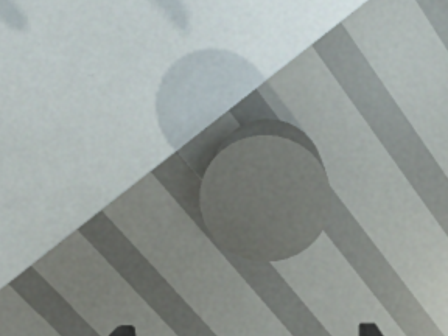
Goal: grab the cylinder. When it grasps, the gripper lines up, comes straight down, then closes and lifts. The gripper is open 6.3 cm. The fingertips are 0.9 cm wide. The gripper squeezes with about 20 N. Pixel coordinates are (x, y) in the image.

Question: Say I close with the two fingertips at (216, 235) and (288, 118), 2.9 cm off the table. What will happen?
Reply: It's held firmly, and lifts cleanly.
